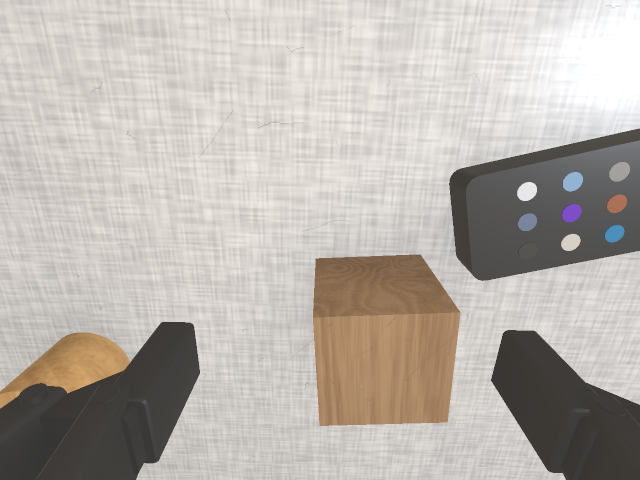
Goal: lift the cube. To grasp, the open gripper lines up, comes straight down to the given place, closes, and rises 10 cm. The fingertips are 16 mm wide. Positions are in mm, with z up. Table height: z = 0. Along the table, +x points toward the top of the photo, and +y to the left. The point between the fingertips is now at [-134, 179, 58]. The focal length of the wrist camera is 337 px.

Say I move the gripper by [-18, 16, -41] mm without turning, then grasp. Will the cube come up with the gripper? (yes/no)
no
